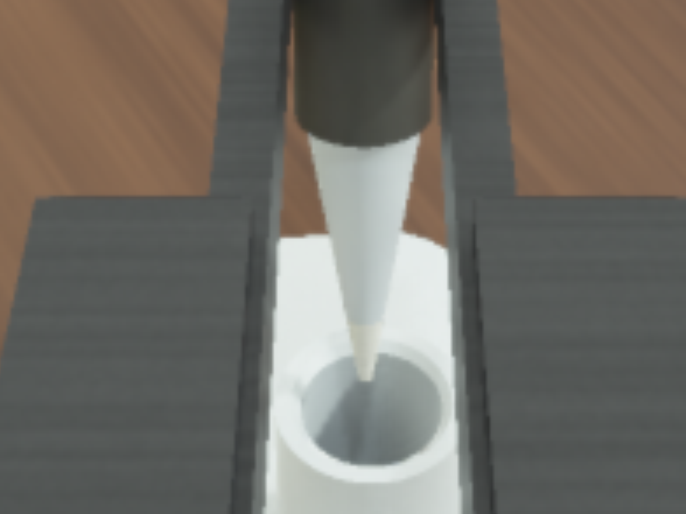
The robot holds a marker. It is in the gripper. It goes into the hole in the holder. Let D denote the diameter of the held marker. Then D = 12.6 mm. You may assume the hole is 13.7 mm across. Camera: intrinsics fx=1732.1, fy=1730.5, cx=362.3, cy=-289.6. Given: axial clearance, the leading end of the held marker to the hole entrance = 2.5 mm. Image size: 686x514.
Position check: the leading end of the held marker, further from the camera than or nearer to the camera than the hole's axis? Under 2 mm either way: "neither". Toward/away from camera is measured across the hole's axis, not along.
neither
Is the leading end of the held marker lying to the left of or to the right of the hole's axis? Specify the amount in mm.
0.6 mm left
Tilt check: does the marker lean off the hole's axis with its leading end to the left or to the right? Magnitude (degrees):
0 deg
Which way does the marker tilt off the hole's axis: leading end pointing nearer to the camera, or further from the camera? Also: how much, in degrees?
10 deg nearer
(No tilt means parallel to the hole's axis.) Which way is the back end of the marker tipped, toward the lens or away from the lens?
Away from the lens
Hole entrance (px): (371, 400)
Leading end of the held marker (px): (365, 377)
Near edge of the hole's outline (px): (371, 460)
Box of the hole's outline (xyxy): [300, 345, 442, 460]
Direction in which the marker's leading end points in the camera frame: [0.01, 0.96, 0.28]
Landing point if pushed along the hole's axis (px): (365, 396)
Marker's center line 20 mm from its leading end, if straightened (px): (365, 219)
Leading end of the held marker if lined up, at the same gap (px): (371, 382)
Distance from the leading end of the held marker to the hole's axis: 0.8 mm
